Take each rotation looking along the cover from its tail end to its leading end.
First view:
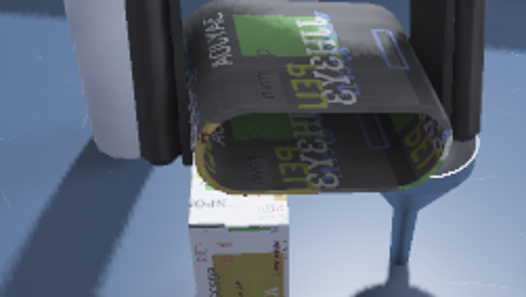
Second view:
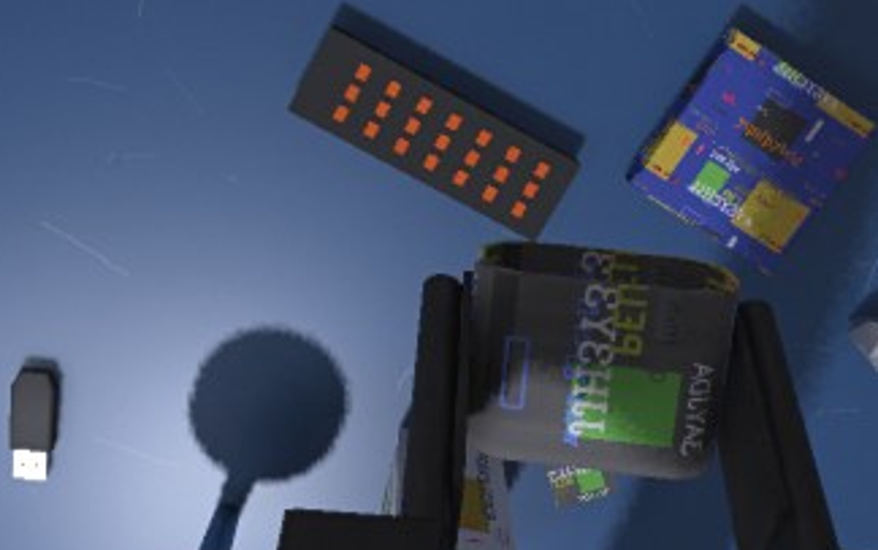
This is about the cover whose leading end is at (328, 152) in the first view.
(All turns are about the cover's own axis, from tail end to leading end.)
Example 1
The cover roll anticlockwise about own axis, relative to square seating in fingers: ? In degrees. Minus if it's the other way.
4.7
